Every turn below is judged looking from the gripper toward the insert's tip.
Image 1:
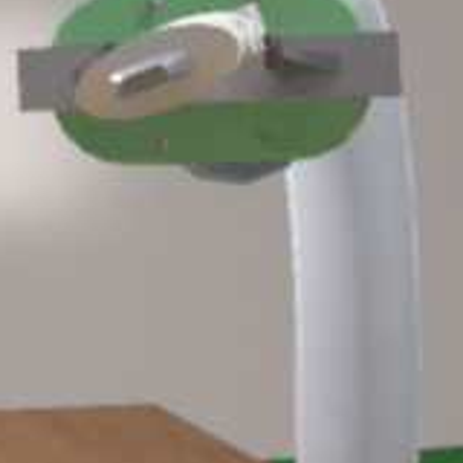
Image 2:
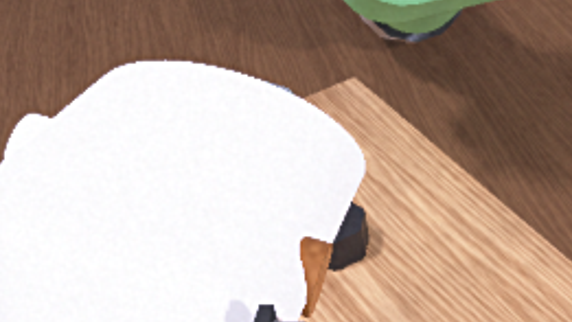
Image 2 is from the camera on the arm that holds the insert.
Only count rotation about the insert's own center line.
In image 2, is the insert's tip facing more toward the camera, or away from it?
Away
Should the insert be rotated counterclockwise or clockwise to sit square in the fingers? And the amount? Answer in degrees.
Counterclockwise, 18°
